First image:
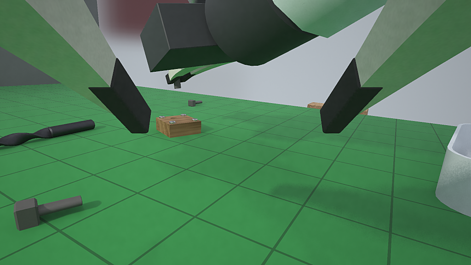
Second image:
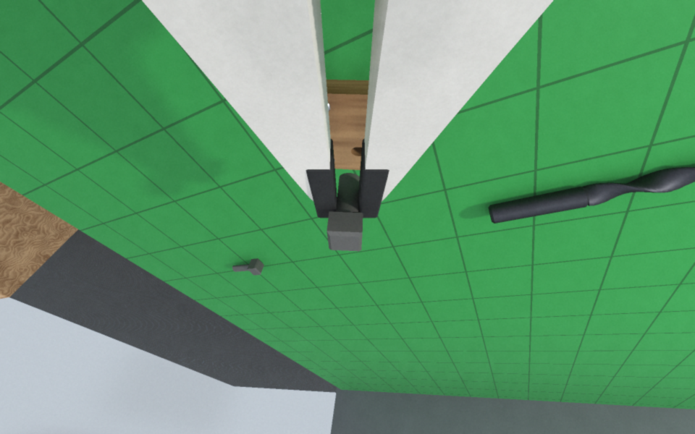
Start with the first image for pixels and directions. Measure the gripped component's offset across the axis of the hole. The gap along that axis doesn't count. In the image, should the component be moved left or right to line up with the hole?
Left
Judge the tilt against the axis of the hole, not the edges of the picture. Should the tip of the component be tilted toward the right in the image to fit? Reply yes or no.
no
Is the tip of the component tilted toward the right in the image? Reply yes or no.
yes
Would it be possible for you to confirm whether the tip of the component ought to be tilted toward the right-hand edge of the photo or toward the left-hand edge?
It ought to be tilted toward the left-hand edge.
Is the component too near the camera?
Yes
